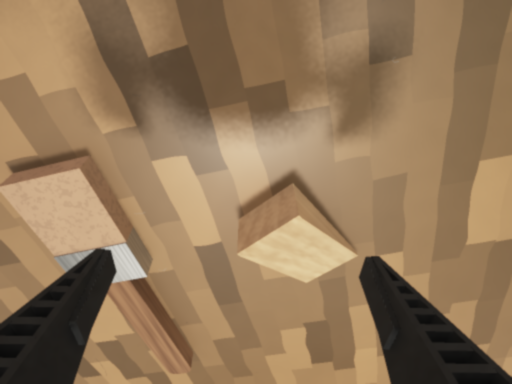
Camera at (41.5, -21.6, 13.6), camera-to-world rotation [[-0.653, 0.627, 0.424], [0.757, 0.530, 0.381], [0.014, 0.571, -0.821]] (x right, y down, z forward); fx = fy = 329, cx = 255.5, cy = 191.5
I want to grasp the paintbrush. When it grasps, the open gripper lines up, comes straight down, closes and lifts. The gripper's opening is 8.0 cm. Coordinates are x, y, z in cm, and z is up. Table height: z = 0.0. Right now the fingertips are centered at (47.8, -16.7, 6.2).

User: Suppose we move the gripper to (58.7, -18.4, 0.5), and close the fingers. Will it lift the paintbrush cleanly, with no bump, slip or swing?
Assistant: Yes

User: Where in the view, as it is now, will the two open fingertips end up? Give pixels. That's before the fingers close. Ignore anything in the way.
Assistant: (33, 275) and (172, 278)

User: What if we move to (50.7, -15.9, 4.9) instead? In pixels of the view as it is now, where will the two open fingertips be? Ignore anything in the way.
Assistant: (110, 284) and (309, 289)

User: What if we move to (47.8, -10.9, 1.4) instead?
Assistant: (251, 240) and (406, 245)

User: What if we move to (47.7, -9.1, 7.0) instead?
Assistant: (292, 364) and (493, 366)

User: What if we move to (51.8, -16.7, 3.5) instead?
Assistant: (92, 264) and (274, 268)

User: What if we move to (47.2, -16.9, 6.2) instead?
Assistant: (117, 246) and (372, 253)

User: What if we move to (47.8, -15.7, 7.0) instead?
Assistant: (136, 294) and (389, 299)
